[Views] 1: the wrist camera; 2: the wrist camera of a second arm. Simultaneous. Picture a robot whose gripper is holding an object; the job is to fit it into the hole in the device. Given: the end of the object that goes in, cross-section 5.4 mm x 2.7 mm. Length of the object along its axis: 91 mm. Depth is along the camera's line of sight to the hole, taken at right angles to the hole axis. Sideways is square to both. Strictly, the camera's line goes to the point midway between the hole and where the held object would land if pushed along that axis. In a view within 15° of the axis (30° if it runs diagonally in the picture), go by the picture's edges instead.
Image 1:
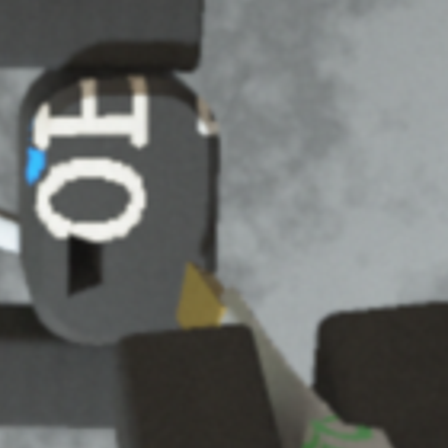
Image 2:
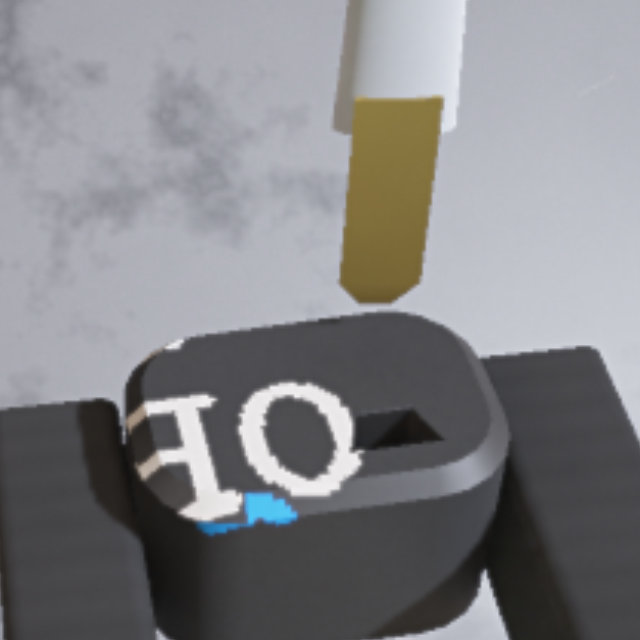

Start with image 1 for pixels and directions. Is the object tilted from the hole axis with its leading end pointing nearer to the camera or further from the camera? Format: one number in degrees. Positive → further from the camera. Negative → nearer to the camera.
-1
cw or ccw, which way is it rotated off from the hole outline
cw
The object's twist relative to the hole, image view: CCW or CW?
CW
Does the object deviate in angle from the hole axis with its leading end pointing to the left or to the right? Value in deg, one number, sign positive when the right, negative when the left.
-1
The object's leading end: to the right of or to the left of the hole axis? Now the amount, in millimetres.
right, 8 mm
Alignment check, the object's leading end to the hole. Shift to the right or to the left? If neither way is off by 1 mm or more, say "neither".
left
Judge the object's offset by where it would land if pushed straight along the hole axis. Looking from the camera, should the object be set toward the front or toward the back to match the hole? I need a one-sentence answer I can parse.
It should be set toward the front.
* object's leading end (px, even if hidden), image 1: [191, 283]
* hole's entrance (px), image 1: [85, 264]
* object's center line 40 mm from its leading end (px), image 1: [296, 433]
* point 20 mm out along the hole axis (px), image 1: [111, 323]
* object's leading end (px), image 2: [374, 298]
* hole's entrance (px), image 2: [390, 428]
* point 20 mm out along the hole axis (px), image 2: [418, 195]
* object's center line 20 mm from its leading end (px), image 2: [400, 54]
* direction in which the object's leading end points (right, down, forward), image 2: [0.08, 0.72, 0.69]
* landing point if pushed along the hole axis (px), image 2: [371, 328]
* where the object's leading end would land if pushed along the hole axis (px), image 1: [186, 275]
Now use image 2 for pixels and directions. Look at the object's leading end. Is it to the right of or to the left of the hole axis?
left
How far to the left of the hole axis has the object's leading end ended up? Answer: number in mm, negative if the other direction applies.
2
